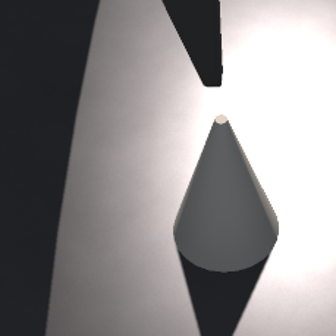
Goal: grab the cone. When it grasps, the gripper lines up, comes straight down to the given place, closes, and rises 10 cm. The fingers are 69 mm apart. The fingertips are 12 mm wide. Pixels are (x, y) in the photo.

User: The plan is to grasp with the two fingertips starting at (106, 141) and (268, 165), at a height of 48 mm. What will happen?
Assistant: It's held firmly, and lifts cleanly.
